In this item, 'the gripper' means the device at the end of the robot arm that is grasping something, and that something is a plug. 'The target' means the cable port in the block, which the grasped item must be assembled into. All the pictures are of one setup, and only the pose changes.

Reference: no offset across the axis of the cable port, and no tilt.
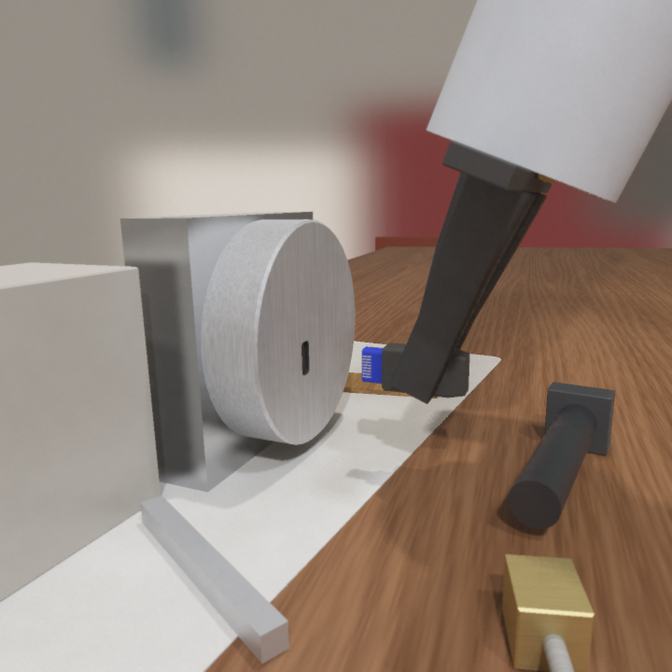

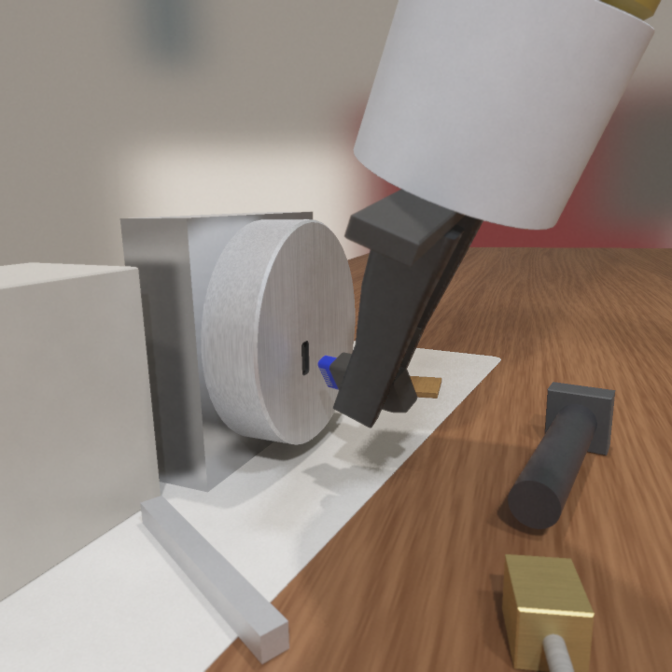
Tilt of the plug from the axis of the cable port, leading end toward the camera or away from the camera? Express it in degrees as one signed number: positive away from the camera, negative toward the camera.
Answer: 21
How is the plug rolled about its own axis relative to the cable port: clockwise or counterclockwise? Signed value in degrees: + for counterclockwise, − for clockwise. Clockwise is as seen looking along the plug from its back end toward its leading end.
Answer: 27
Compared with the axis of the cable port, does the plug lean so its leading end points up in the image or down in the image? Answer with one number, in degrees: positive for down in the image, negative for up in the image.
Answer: -6
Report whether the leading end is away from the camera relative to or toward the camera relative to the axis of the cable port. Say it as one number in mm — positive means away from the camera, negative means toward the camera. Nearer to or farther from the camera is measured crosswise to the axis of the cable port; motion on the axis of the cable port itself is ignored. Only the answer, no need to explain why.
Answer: 0
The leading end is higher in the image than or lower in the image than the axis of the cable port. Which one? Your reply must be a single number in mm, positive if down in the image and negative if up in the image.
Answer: 4
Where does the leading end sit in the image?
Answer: (327, 371)
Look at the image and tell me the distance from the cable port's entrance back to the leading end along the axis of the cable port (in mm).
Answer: 10

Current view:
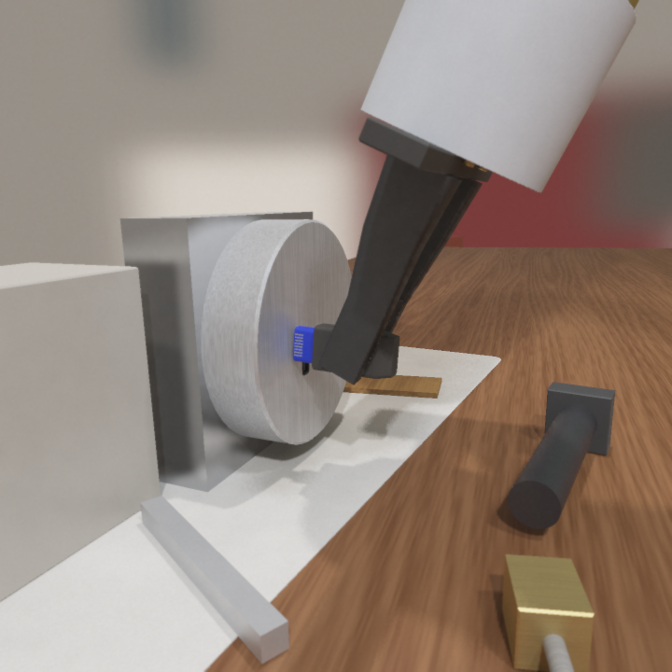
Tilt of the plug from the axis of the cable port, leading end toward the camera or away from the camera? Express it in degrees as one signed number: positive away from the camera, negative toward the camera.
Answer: -3
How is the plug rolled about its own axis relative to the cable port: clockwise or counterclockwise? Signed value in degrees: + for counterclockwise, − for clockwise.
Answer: -5
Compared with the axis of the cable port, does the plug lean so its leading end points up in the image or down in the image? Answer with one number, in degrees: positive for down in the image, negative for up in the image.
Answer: -2
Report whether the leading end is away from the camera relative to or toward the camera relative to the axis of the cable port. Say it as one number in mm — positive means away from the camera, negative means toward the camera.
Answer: -11
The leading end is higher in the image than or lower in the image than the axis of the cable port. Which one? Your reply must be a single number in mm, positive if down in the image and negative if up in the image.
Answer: -6
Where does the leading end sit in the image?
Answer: (296, 343)
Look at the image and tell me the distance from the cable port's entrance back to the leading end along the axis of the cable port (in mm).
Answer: 1

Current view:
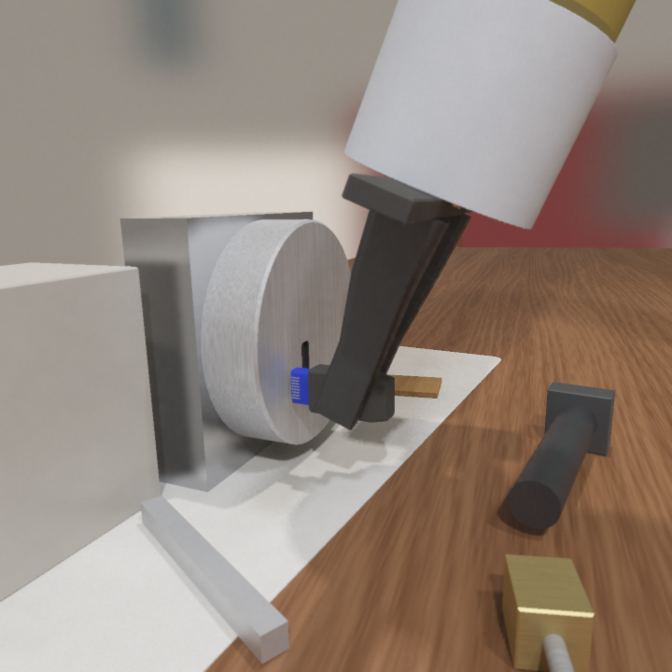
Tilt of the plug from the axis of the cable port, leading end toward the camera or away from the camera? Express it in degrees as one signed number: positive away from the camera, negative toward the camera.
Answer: 4
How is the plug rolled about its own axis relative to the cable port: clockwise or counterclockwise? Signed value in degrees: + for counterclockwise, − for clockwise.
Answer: 0
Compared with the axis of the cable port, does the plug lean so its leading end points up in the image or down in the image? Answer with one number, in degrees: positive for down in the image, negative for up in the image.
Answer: -1
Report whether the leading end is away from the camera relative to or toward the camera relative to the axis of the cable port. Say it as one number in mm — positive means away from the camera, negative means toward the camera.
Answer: -11
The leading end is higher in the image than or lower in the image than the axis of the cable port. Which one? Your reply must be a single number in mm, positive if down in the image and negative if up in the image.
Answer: 11
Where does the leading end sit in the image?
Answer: (294, 385)
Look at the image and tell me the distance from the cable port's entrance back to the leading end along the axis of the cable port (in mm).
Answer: 2
